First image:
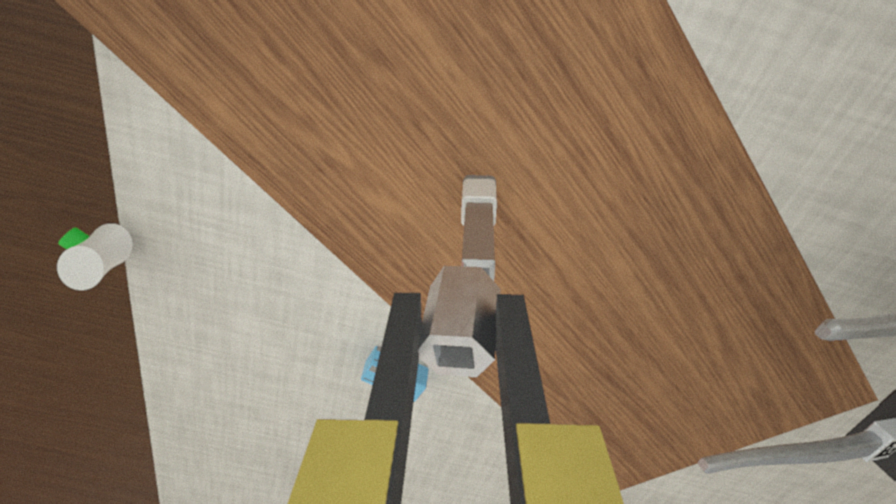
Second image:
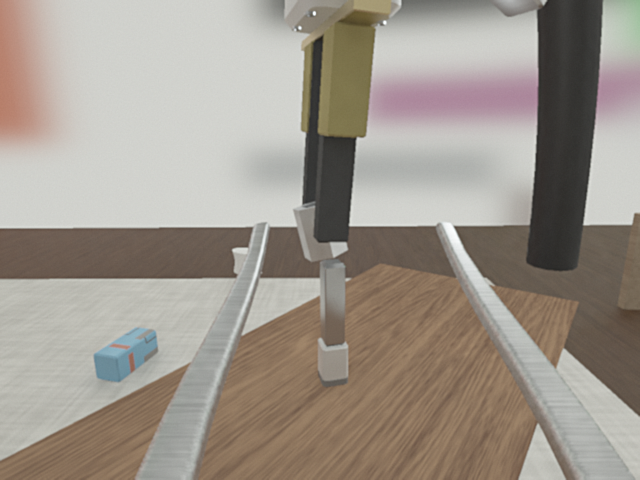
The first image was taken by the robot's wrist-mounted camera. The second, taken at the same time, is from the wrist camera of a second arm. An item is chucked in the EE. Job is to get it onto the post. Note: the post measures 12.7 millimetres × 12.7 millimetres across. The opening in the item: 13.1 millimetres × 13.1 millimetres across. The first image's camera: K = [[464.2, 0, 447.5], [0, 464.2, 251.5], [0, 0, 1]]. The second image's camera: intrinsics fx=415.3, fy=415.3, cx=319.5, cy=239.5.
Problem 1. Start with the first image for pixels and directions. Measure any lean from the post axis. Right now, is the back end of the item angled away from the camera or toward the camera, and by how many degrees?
Away from the camera, 12 degrees
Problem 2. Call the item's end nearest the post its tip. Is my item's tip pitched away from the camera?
No.
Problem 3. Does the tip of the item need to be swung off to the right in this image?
No.
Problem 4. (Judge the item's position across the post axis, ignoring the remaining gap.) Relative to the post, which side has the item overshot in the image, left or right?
Left
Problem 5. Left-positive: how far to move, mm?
-4.6 mm
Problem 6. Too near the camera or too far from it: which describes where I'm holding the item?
Too far from it.
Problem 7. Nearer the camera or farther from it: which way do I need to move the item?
Nearer the camera.
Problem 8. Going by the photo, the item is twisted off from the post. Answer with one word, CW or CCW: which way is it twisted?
CCW
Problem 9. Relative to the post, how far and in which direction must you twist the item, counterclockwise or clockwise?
Twist it 5° clockwise.
